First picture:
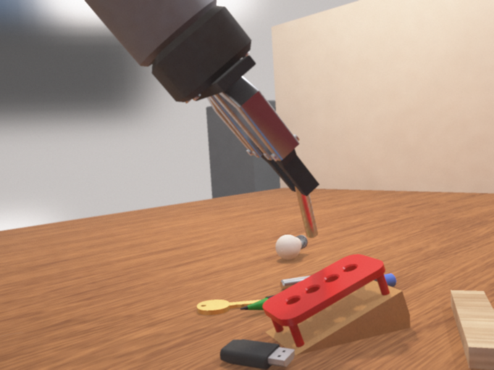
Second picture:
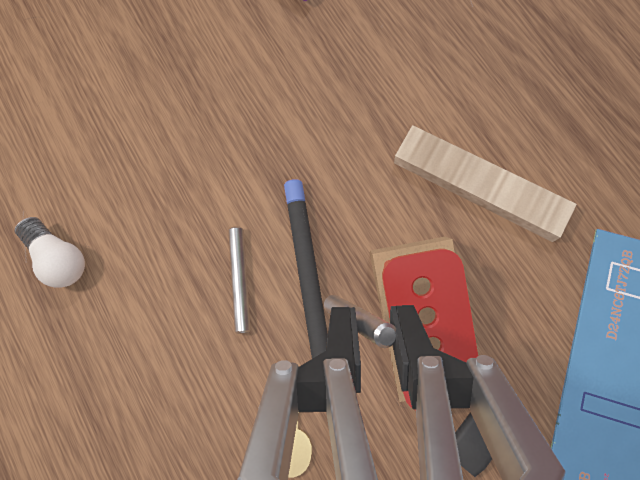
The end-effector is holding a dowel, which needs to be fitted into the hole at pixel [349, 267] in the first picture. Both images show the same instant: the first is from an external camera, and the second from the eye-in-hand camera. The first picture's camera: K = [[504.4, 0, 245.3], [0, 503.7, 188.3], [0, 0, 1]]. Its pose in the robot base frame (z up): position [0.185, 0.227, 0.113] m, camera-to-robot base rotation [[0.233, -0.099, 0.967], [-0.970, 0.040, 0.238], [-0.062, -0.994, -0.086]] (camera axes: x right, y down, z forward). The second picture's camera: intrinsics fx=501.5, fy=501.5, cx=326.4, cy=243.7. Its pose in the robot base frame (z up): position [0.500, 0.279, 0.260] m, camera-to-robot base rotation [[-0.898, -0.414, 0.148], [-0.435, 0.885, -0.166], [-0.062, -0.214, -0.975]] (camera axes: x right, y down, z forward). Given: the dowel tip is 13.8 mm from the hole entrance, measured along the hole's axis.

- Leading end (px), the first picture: [312, 235]
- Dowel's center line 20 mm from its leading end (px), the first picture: [306, 210]
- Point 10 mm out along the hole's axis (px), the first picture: [344, 252]
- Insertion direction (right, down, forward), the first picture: [0.34, 0.92, 0.20]
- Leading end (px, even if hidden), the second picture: [332, 304]
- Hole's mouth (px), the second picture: [422, 287]
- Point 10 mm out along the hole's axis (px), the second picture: [427, 291]
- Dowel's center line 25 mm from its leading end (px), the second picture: [353, 316]
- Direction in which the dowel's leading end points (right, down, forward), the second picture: [-0.30, -0.07, 0.95]
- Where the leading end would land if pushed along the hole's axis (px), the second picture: [332, 297]
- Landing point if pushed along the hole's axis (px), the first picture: [318, 253]
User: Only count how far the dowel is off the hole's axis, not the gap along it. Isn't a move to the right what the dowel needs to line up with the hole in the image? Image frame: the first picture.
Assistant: Yes
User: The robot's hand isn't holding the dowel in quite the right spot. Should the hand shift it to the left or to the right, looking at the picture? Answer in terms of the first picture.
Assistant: It should shift it to the right.
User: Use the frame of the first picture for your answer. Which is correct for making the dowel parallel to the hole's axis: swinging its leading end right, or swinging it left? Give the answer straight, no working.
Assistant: Right
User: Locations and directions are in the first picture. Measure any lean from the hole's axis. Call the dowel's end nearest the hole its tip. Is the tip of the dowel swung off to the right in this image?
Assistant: No.
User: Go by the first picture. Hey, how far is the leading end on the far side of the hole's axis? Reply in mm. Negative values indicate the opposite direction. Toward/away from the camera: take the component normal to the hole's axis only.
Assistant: 37.5
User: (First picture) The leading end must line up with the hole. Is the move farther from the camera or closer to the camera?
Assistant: Closer
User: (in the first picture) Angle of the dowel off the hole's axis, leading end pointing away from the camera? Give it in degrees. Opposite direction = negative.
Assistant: 17
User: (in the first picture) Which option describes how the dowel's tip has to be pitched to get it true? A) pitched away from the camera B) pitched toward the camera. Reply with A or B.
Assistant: B
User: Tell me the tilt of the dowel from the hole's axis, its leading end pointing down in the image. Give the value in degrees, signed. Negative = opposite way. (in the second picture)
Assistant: 1
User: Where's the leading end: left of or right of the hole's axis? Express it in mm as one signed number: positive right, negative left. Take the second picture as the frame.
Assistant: -40.3
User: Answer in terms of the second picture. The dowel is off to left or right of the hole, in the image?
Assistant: Left
